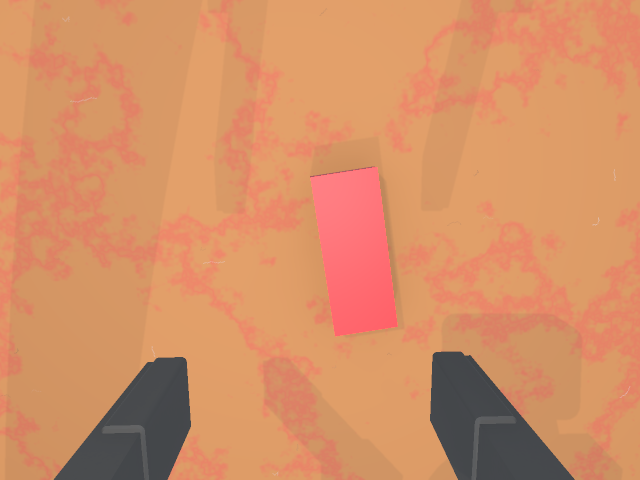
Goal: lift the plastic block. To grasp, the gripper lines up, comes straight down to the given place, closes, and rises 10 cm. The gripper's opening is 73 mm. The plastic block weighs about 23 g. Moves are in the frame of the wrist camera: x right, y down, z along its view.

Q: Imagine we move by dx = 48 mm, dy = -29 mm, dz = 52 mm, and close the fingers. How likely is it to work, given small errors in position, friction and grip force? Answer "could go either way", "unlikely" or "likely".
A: unlikely

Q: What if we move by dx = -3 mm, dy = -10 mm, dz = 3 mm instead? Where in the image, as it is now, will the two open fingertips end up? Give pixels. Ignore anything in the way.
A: (180, 356) and (417, 351)

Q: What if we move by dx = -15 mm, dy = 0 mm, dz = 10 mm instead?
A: (150, 382) and (376, 377)
